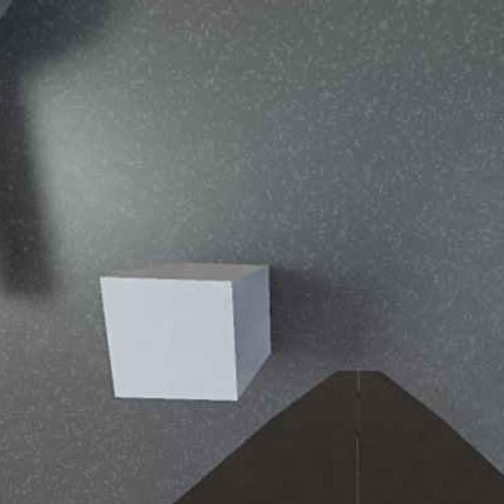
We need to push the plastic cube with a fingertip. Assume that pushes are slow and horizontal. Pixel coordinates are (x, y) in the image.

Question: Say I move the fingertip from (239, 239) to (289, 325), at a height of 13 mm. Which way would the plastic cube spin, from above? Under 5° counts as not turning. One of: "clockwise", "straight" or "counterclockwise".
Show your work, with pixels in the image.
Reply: In the image, it goes mostly down.
The center of mass is at (202, 322). Projected to the push's height, it's at (214, 314).
The push's line passes right of the center of mass.
Pushing down, right of the center of mass, turns it clockwise.
Answer: clockwise
